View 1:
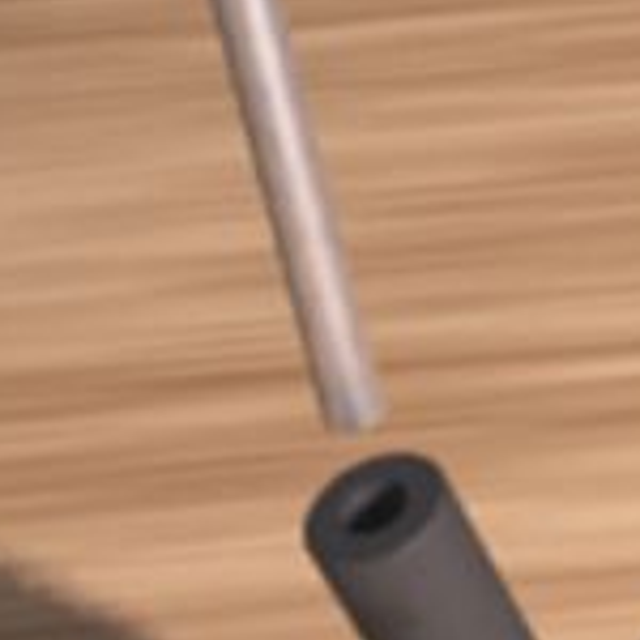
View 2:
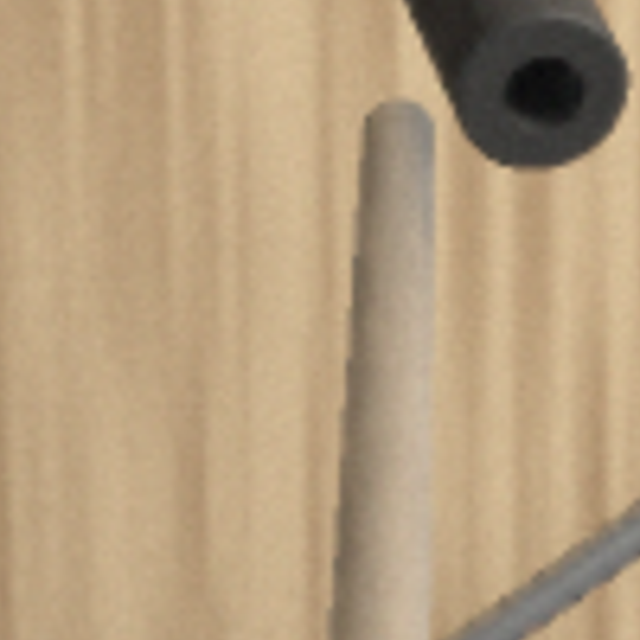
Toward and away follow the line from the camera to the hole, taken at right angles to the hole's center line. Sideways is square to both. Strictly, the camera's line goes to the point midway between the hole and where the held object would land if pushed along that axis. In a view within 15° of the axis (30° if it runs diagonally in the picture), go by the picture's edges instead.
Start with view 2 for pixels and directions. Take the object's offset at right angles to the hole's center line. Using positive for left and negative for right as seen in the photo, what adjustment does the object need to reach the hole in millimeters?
-10.1 mm
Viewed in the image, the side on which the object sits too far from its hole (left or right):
Left
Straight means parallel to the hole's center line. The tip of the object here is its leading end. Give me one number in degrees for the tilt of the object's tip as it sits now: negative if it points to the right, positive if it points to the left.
-8°
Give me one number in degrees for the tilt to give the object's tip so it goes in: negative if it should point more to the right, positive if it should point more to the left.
+8°
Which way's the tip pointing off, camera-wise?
Away from the camera.
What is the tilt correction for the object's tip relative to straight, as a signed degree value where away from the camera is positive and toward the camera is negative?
-13°
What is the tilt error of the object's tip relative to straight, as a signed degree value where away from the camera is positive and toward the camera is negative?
+13°
